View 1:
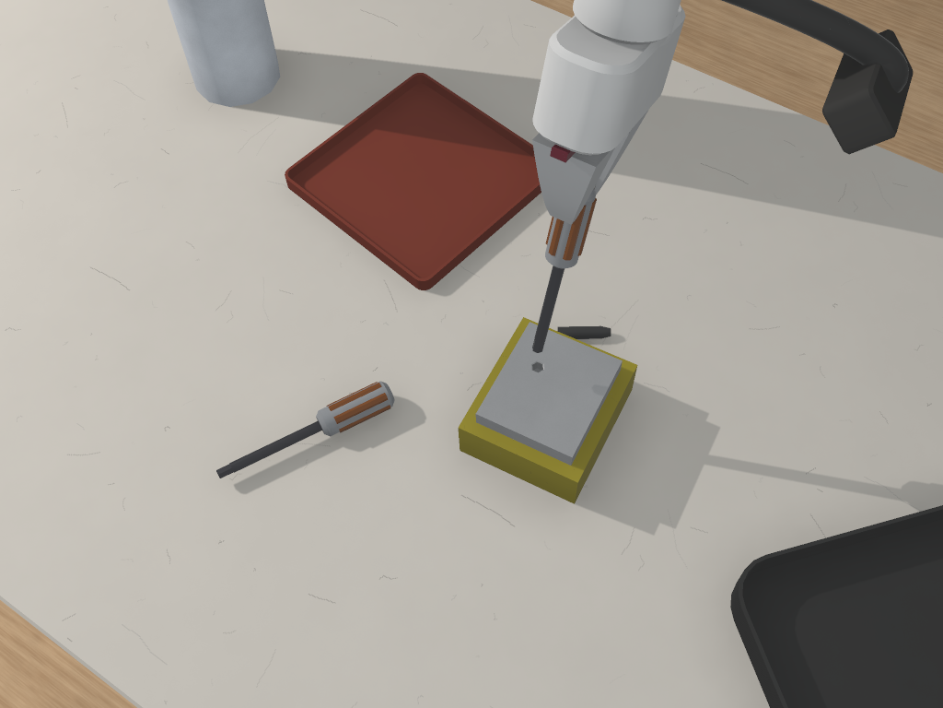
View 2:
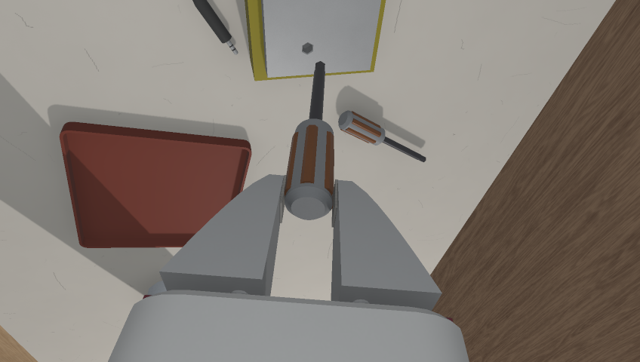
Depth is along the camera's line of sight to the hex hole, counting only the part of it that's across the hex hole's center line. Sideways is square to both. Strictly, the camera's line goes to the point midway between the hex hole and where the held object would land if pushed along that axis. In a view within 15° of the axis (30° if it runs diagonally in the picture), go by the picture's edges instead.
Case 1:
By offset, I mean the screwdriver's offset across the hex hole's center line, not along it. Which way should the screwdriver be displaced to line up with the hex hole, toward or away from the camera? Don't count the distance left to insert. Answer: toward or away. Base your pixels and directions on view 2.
toward

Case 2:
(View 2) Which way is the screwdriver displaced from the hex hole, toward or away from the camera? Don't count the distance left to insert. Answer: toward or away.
away

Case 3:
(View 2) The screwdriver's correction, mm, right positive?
-2.7 mm

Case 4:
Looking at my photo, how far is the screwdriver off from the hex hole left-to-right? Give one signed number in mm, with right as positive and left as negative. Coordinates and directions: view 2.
+2.7 mm

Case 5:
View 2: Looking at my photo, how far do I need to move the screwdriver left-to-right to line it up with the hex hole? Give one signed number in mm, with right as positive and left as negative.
-2.7 mm

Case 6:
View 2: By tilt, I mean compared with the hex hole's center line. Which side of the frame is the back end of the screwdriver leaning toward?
Left

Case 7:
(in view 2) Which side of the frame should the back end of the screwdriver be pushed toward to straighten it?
Right

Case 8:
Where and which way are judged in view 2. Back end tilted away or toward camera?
toward

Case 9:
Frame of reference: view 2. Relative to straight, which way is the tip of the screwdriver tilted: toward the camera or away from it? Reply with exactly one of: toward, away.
away

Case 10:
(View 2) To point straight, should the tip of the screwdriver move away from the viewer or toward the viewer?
toward
